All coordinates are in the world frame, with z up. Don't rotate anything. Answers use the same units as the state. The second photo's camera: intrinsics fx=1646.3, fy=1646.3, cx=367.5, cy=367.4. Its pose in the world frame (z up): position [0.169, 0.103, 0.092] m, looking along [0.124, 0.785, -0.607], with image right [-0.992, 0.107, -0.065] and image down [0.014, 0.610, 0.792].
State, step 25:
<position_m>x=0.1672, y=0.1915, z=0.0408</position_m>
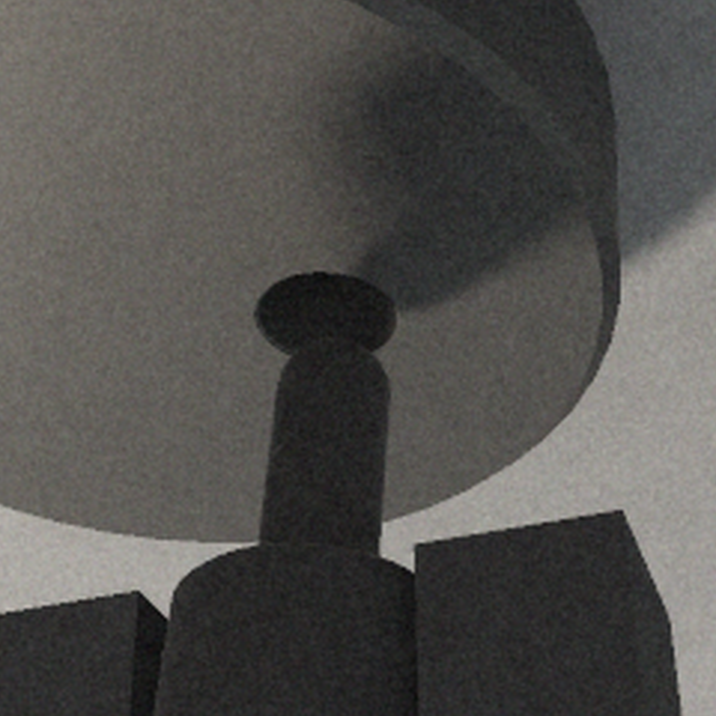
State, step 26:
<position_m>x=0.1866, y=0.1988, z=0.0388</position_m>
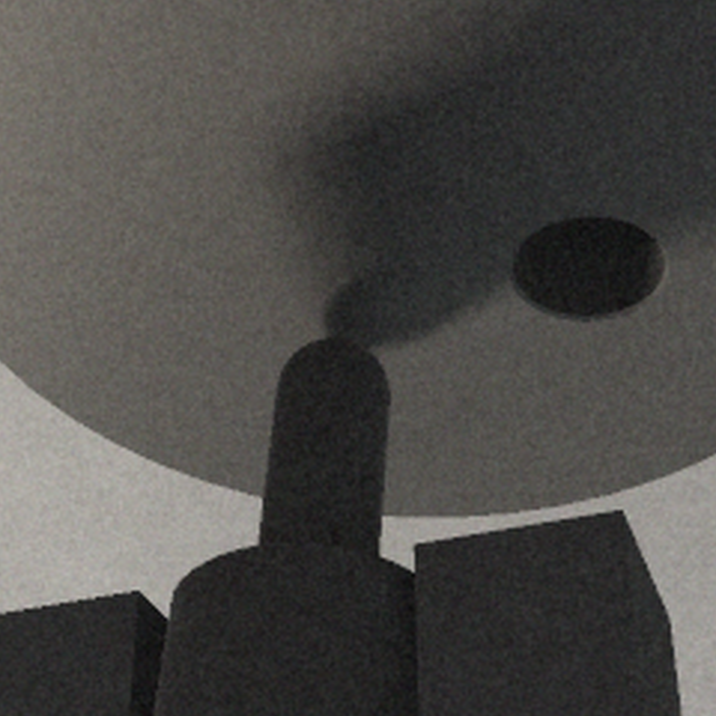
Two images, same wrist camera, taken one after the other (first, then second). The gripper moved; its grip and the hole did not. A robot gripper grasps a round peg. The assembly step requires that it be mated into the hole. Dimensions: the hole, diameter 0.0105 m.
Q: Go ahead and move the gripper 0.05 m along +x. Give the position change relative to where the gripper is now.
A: x=0.0500, y=0.0000, z=0.0000

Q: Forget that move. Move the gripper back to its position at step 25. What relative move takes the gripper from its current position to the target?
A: x=-0.0194, y=-0.0073, z=0.0020
